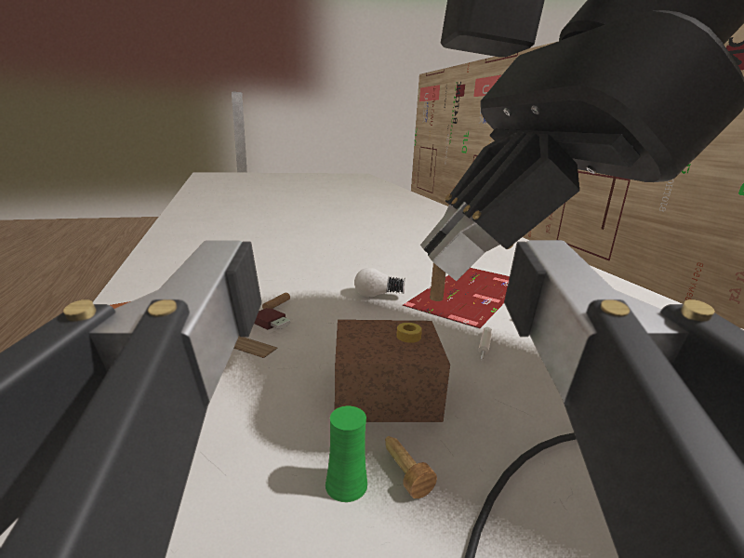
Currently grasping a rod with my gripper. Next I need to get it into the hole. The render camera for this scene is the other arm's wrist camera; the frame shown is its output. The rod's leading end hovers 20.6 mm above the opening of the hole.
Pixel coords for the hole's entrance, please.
(409, 327)
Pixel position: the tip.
(436, 298)
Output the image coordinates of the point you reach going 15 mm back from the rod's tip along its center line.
(438, 275)
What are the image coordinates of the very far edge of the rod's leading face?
(436, 296)
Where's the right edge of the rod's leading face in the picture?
(443, 299)
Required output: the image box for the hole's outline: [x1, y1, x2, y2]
[402, 324, 416, 330]
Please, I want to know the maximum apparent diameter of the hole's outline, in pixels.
13 px
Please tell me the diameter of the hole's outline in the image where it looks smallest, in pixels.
6 px
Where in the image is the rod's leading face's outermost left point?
(429, 297)
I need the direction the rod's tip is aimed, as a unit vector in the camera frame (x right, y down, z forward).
[-0.04, 0.93, 0.35]
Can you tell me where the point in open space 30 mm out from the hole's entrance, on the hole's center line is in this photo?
(413, 282)
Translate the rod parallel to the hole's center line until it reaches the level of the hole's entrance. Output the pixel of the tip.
(433, 329)
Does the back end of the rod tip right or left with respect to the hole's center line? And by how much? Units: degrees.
0.0°
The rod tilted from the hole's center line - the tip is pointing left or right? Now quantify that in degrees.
0.0°
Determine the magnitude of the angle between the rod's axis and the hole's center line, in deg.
0.0°
